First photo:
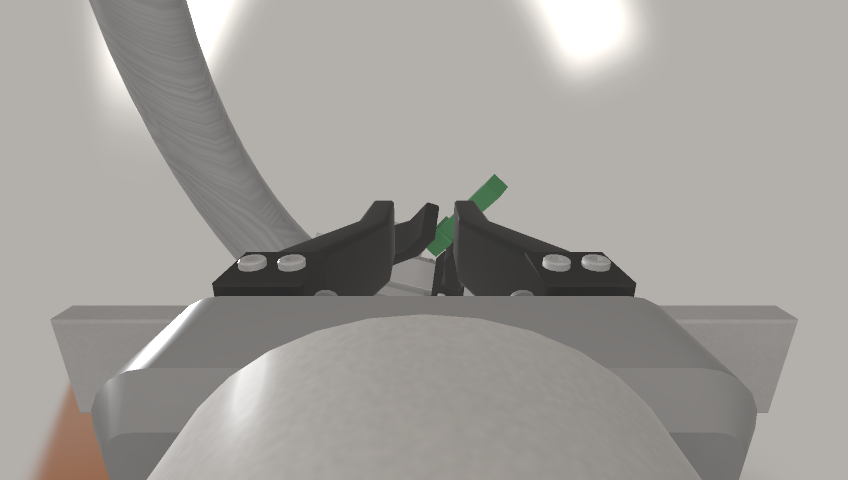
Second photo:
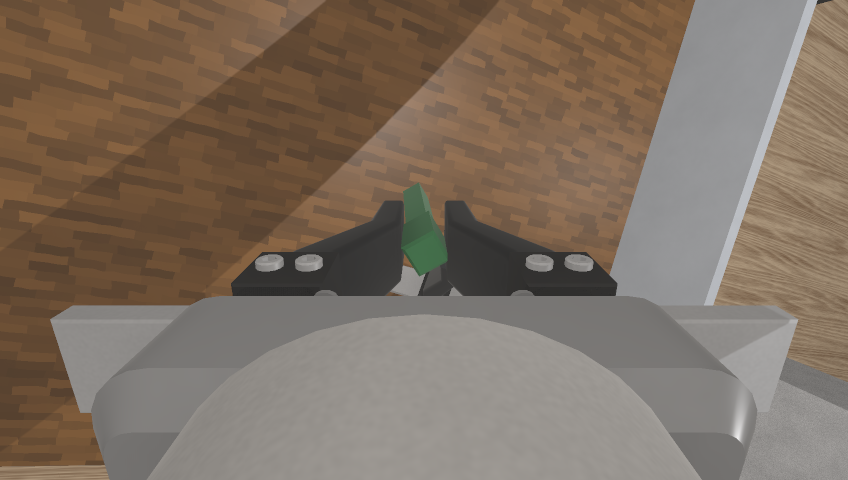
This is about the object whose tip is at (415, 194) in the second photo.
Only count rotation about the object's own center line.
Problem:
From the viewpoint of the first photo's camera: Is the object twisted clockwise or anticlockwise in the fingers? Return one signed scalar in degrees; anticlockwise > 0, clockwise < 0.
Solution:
-29
